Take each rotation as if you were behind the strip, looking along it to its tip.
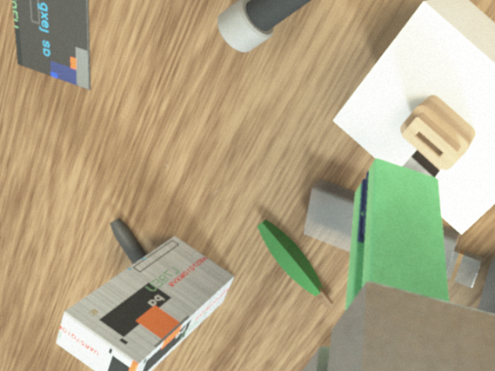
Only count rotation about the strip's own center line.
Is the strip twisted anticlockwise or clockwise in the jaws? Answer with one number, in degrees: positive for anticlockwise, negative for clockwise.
-8
